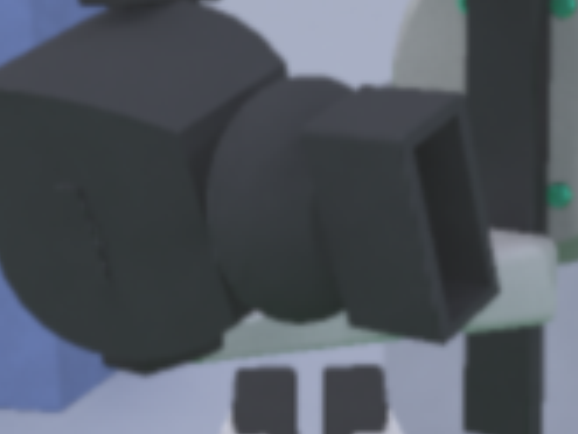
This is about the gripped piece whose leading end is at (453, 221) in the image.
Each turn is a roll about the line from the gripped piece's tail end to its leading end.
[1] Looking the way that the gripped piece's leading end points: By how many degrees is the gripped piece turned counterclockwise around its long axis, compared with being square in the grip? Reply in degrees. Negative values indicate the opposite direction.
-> -18
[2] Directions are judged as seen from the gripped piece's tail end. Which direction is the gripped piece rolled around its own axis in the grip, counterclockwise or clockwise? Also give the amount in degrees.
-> clockwise, 18°
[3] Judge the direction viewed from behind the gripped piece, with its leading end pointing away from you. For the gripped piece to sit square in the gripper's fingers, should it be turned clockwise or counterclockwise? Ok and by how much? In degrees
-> counterclockwise, 18°
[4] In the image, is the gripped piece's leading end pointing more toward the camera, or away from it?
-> toward
